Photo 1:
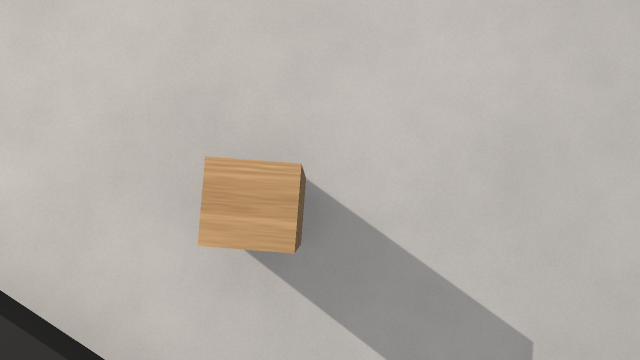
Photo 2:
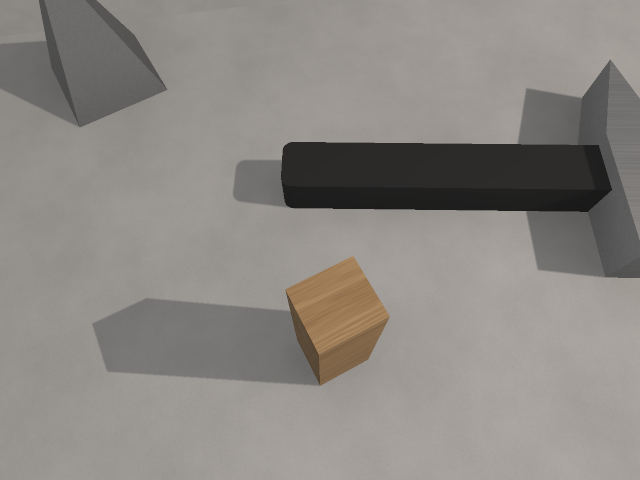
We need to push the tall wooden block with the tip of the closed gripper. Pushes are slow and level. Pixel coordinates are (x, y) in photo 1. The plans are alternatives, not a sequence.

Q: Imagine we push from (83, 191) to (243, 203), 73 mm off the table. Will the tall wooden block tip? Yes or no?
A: Yes

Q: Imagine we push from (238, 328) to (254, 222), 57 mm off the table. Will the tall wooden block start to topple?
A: Yes.
